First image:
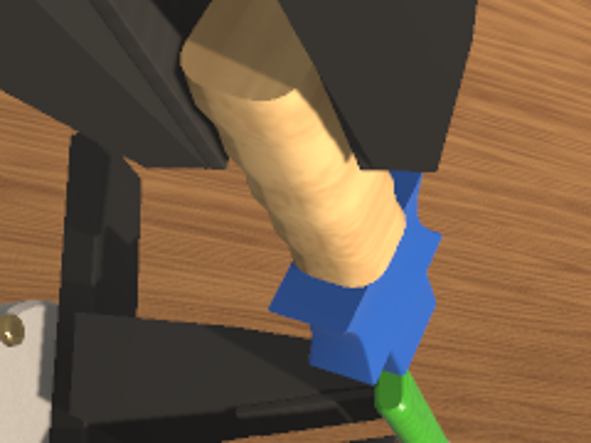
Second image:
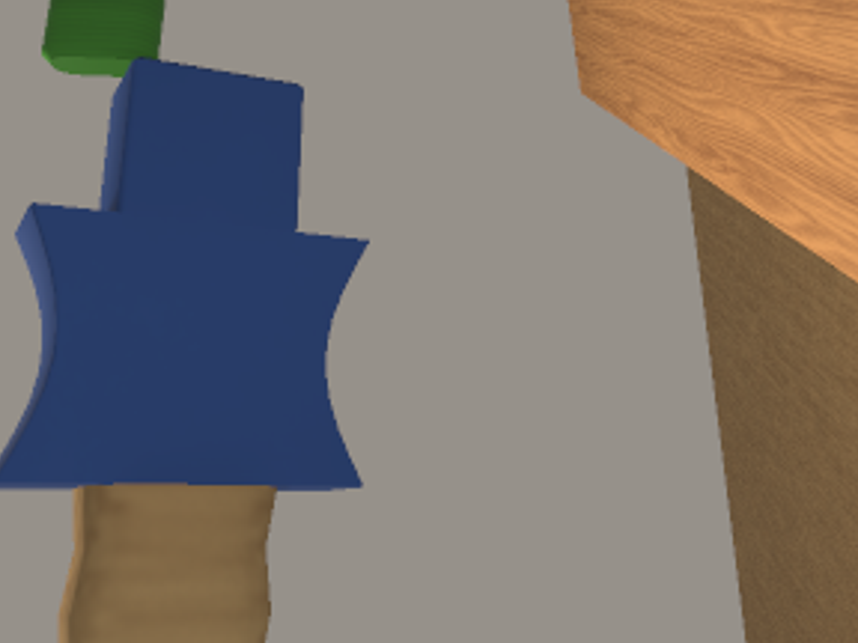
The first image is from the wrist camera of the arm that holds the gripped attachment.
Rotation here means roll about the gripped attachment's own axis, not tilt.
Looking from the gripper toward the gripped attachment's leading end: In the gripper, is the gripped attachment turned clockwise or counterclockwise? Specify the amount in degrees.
clockwise, 18°
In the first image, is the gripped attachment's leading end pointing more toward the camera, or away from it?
away
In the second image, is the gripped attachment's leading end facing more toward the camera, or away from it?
away
